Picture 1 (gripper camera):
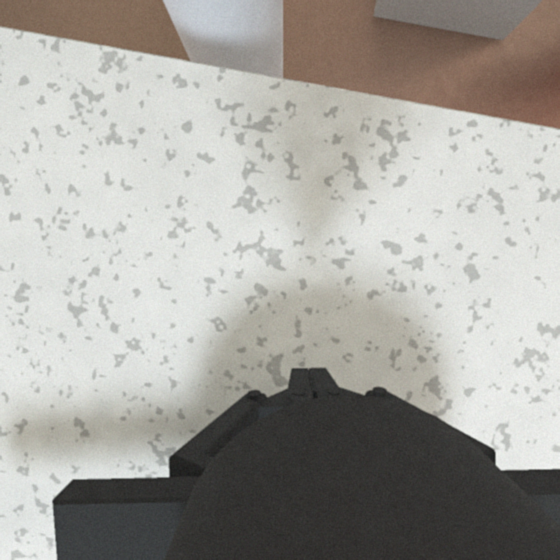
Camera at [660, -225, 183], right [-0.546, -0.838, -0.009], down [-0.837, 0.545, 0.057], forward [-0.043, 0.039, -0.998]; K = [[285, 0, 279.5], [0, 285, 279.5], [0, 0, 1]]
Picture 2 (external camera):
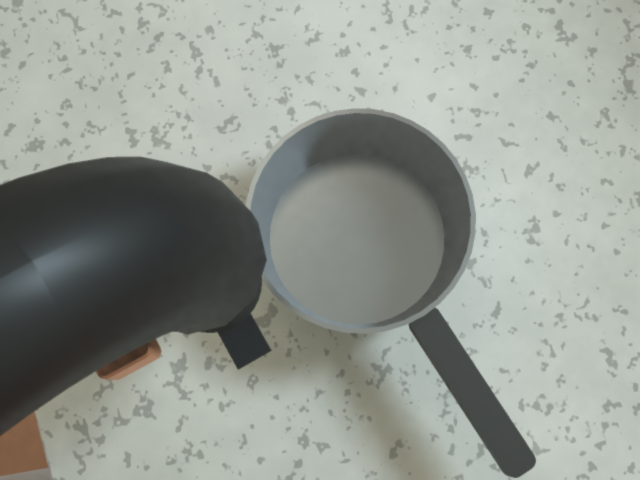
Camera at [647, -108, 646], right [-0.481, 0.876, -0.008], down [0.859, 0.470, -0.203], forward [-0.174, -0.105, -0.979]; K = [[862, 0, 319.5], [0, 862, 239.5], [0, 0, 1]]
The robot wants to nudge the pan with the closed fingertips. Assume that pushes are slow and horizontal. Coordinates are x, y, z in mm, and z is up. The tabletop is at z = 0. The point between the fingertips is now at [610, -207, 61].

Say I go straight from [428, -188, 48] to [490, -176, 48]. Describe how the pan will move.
It slides, and turns counterclockwise by about 10° (seen from above).
